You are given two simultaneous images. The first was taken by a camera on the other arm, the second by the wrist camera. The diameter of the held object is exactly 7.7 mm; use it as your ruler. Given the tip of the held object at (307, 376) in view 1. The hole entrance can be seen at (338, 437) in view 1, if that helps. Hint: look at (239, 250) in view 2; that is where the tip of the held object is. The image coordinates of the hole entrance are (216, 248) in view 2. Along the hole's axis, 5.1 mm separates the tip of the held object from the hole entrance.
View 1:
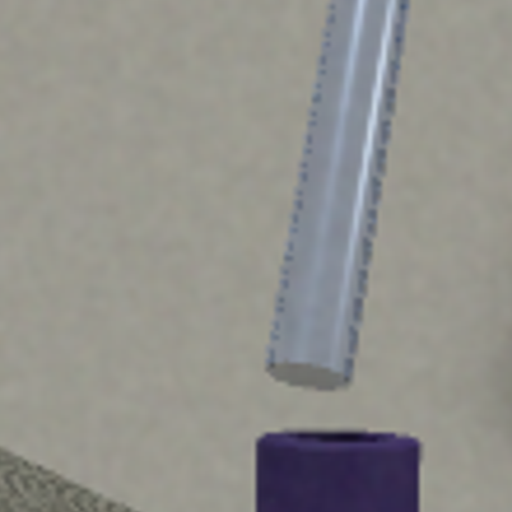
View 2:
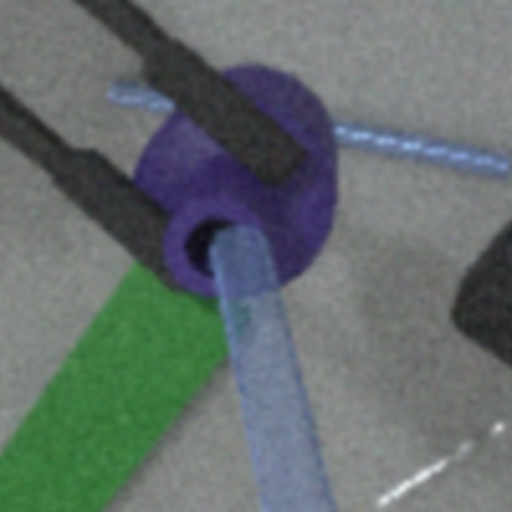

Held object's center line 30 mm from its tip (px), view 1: (356, 78)
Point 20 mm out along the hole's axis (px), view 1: (343, 206)
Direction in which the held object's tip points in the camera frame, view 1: [-0.16, 0.96, -0.22]
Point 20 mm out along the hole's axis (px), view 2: (204, 282)
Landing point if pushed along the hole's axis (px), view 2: (241, 241)
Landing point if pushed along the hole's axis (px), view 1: (306, 434)
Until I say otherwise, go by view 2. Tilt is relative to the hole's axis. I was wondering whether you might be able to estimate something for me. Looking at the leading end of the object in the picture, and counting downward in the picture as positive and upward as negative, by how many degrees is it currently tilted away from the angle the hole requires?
-18°
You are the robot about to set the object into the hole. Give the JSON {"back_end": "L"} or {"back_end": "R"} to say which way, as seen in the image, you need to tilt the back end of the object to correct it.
{"back_end": "L"}
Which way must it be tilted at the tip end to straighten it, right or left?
right
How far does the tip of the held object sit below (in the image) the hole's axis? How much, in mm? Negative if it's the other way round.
-0.8
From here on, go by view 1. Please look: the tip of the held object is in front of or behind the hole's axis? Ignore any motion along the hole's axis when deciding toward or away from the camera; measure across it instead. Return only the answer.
Behind
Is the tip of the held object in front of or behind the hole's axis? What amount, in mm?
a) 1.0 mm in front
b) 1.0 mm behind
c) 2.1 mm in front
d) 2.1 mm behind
d
